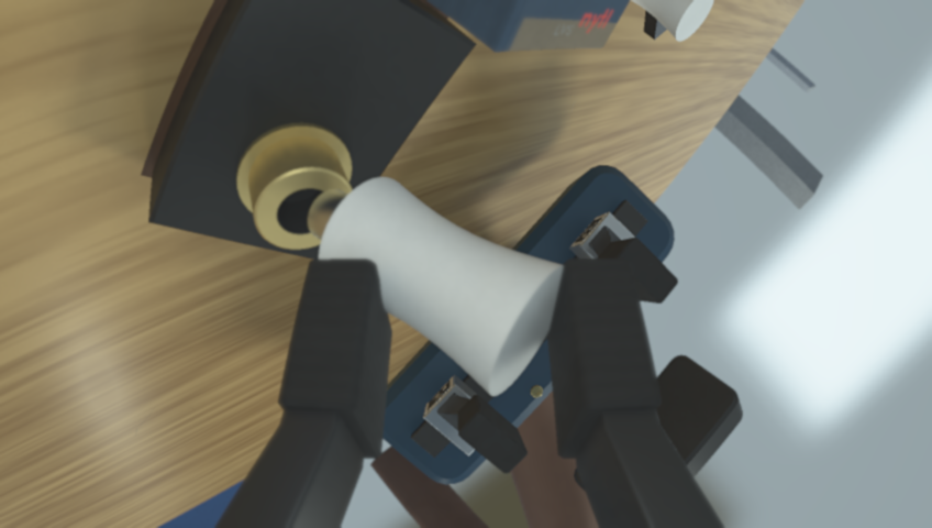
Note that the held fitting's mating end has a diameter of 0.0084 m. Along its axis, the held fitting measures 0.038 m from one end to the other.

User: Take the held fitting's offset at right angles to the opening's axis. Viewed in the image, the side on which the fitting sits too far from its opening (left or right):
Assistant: Right
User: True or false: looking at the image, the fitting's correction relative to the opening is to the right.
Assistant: False
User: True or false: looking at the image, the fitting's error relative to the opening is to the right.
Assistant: True
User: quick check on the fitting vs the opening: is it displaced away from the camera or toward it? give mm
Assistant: toward the camera, 2 mm
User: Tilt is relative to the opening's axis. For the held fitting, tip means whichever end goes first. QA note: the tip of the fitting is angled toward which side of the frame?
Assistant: Left
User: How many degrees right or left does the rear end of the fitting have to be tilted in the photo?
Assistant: 29° left.
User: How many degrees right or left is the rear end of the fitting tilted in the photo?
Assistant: 29° right.
